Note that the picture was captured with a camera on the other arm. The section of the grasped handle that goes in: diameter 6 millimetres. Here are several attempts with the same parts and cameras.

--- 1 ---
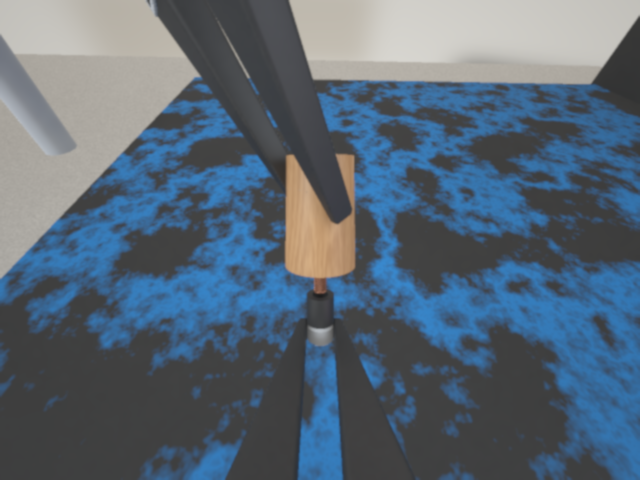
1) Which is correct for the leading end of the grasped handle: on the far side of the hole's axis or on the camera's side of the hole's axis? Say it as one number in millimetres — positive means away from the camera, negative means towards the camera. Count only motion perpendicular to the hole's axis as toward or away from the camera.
0
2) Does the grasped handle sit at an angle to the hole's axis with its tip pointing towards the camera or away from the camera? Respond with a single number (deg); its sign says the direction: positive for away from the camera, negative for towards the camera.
0
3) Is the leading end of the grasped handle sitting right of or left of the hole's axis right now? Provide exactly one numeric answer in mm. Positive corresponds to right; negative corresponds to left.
0
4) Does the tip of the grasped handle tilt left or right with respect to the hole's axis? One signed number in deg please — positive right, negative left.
0
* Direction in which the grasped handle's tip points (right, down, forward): [0.00, 0.97, 0.24]

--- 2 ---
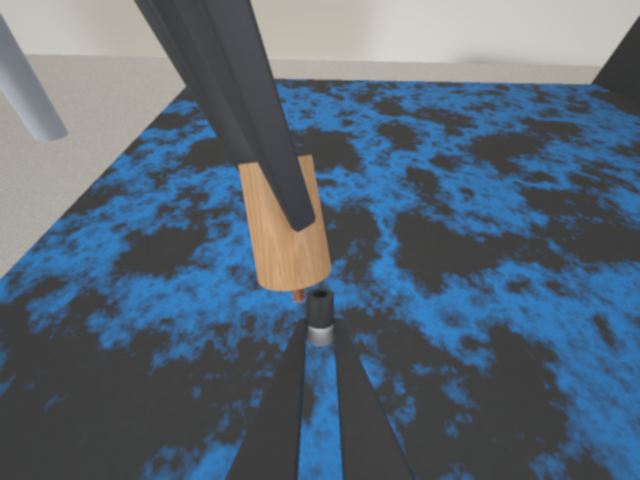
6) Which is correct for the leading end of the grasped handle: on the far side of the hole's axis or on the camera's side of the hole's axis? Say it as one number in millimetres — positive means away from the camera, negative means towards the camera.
-5
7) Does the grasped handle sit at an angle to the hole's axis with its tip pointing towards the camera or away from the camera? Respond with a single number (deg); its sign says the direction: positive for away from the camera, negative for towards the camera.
3
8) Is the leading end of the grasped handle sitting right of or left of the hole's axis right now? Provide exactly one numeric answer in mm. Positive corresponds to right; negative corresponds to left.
-10
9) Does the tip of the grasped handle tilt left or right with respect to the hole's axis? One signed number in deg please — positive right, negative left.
7
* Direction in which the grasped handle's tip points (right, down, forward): [0.13, 0.95, 0.30]

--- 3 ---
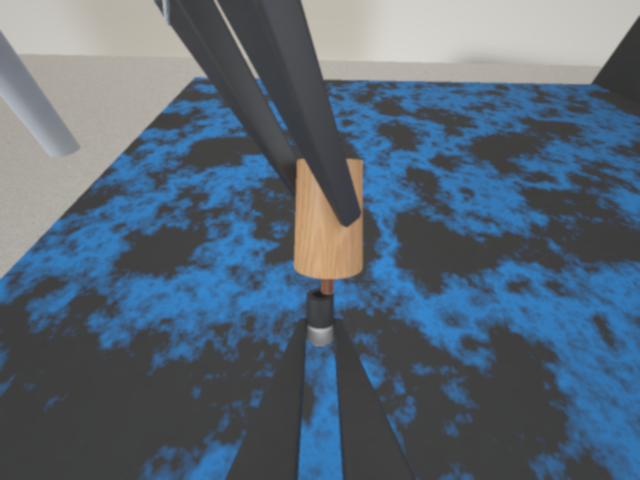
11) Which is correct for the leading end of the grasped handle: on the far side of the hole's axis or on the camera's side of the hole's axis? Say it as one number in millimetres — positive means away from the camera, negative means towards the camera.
2
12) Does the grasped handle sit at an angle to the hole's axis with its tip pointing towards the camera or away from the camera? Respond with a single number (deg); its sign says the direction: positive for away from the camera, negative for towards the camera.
0
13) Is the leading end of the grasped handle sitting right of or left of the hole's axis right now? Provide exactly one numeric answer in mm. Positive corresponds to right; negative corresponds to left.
3
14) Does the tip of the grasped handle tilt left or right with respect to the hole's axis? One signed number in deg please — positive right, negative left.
-1
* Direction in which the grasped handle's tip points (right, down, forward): [-0.01, 0.97, 0.23]

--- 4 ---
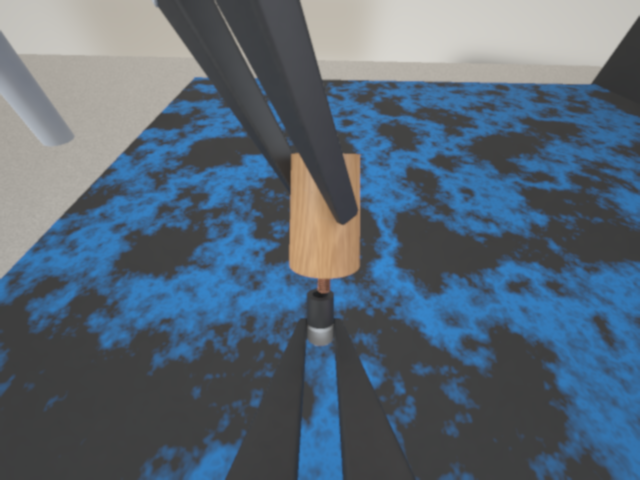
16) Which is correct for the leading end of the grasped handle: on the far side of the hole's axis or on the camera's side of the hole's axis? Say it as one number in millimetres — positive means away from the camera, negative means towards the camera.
0
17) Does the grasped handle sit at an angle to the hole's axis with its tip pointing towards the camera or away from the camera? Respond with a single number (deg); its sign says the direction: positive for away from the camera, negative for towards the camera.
2
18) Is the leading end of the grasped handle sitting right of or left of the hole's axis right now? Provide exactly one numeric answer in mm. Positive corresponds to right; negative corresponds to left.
2
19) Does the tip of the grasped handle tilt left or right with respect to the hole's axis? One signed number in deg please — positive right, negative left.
0
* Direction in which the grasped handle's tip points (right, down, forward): [-0.01, 0.96, 0.27]

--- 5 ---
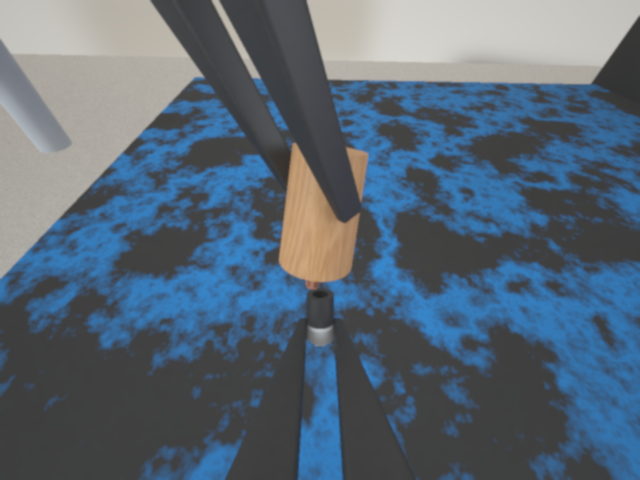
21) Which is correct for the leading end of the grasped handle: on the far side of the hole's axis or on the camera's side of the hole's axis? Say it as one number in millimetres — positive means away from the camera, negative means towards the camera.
-2
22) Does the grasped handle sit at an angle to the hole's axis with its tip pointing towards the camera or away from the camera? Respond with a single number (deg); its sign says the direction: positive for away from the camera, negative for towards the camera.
10
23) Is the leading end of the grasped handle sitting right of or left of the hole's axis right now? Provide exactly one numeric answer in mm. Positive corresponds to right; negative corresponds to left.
-4
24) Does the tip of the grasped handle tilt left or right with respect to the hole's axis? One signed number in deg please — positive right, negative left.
-7
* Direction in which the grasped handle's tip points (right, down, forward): [-0.12, 0.90, 0.41]
